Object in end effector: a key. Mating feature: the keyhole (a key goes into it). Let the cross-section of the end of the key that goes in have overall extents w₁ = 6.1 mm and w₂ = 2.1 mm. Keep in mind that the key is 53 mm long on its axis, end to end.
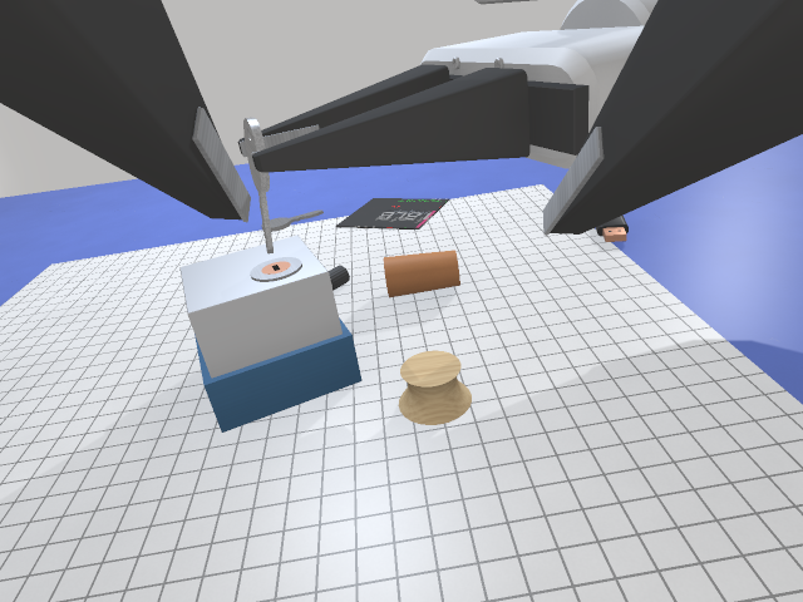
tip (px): (270, 252)
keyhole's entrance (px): (276, 267)
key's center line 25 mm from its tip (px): (261, 194)
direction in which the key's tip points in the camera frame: [-0.01, 0.85, 0.53]
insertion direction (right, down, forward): [0.14, 0.88, 0.46]
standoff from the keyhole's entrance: 7.1 mm
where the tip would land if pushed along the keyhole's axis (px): (274, 268)
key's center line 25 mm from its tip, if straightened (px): (253, 193)
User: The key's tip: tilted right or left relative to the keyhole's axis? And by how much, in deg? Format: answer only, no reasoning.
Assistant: 6 degrees left
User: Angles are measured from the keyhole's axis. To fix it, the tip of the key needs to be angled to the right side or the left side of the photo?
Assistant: It needs to be angled to the right side.
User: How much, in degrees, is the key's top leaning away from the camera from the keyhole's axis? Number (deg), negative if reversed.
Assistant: -7
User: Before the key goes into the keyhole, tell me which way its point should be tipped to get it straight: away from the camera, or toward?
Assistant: Toward
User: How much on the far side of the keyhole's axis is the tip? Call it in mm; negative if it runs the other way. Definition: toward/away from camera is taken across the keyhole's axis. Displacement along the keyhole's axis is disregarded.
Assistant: 0.0
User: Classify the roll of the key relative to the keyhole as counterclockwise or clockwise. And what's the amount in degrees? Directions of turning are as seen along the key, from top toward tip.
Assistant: Unclear from this view: probably between 21 degrees clockwise and 17 degrees counterclockwise. A closer look or another angle would help.
